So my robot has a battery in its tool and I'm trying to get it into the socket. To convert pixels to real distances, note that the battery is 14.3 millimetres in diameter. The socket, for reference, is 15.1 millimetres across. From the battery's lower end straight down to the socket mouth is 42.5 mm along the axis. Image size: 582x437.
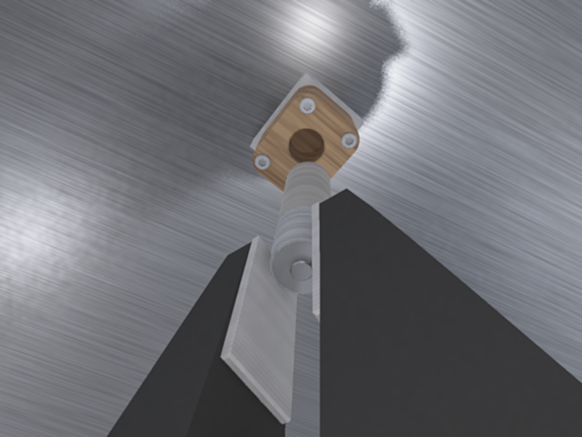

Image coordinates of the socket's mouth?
[306, 146]

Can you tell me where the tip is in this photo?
[308, 182]

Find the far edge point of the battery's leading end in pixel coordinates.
[307, 202]

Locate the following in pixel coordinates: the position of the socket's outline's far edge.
[306, 164]

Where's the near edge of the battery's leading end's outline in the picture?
[308, 161]

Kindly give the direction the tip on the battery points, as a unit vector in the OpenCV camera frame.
[0.06, -0.45, 0.89]

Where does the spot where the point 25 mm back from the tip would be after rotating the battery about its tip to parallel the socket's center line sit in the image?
[307, 214]

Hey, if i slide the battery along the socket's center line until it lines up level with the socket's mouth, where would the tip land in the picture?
[308, 147]

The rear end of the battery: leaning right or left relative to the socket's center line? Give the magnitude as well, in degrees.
1° left

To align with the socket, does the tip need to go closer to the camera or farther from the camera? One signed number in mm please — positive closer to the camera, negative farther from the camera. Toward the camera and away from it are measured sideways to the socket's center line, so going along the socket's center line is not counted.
0

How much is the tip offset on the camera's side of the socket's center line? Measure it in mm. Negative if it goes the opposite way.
0

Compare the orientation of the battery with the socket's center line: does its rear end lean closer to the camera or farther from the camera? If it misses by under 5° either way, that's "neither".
neither
